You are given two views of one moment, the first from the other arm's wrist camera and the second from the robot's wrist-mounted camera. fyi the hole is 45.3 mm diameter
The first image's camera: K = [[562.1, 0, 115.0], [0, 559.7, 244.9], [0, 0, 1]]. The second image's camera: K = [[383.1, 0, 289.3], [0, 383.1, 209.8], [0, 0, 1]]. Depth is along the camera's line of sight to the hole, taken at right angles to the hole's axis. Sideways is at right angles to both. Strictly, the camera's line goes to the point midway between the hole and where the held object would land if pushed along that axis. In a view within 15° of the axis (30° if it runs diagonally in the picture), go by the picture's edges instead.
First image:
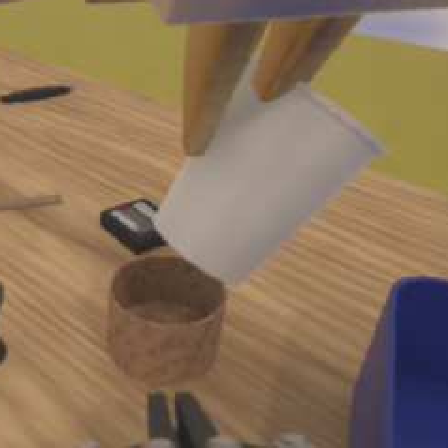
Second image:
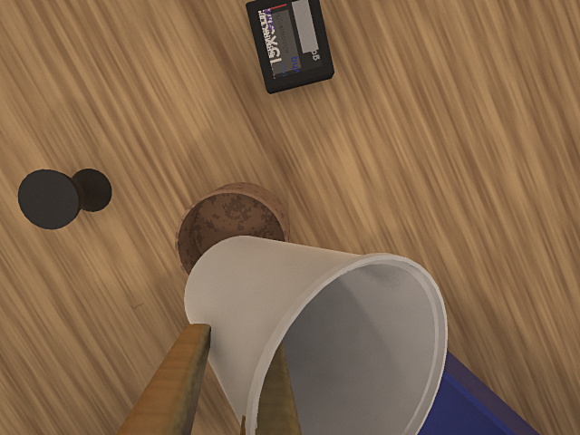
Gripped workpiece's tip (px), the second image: x=238, y=289
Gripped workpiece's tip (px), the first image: x=198, y=250
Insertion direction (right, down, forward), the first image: [-0.01, 0.83, 0.56]
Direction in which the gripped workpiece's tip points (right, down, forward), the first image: [-0.55, 0.78, 0.31]
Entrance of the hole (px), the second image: x=231, y=246
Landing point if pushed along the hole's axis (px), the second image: x=247, y=269
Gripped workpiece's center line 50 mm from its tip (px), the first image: x=284, y=137
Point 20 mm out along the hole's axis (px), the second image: x=222, y=260
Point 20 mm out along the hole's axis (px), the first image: x=170, y=246
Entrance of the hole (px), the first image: x=167, y=287
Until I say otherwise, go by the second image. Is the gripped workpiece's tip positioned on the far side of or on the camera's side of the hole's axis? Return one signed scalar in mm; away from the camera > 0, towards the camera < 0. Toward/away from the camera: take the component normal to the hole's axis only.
5.8
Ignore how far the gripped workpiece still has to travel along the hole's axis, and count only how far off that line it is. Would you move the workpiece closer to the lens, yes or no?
Yes
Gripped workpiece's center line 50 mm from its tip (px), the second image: x=324, y=352
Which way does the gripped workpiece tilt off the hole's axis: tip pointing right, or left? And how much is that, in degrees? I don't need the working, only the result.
Left, 30 degrees
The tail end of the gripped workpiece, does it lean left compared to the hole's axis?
No
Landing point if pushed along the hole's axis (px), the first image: x=192, y=299
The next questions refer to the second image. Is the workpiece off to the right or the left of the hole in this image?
The right
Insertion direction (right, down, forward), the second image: [0.02, -0.17, 0.99]
